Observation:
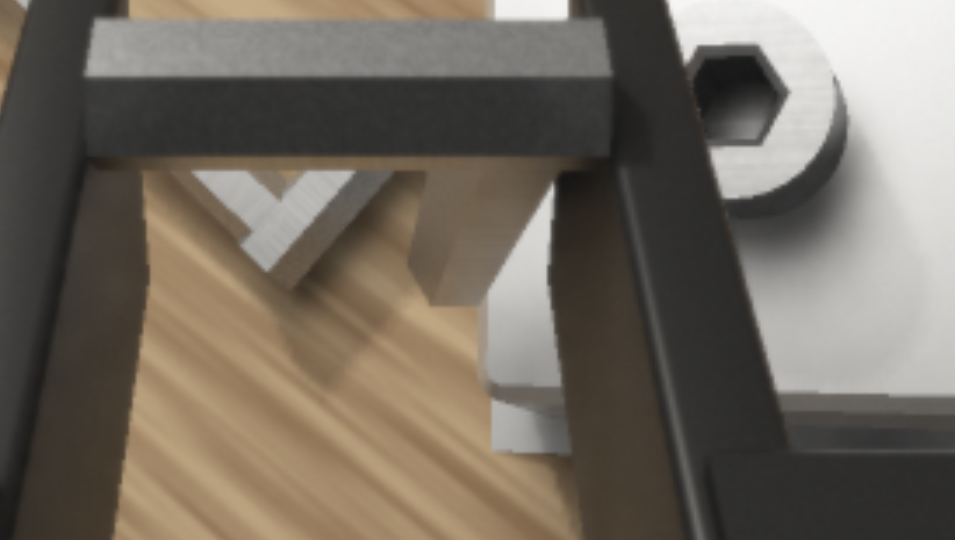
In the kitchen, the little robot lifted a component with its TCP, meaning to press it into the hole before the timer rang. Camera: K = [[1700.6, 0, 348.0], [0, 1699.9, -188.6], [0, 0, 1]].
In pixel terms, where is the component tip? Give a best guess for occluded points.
(453, 265)

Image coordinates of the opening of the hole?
(728, 94)

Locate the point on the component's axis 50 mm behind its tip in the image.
(510, 126)

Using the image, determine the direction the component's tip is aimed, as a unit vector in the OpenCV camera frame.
[0.00, 0.39, 0.92]

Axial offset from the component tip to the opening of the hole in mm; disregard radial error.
3.1 mm

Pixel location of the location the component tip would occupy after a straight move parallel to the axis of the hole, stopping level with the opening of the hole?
(465, 271)

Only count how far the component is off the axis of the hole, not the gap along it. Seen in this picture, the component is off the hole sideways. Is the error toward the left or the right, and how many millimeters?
Toward the left, 21.7 mm

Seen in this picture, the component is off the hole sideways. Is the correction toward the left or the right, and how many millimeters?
Toward the right, 21.7 mm

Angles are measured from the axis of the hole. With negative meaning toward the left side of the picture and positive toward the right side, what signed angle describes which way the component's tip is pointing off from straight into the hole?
-21°

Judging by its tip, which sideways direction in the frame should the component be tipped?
Right

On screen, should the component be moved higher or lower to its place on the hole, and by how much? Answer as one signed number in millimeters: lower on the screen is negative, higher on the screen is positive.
+12.1 mm

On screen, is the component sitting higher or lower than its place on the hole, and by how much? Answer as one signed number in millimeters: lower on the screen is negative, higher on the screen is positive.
-12.1 mm
